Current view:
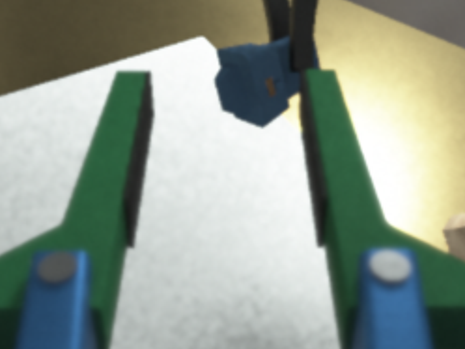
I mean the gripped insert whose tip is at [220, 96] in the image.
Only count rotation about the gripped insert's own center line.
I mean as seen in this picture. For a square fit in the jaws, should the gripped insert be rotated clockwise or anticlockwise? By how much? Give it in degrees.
14.3° anticlockwise
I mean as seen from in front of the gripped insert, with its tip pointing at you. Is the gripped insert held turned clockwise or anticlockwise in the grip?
Clockwise
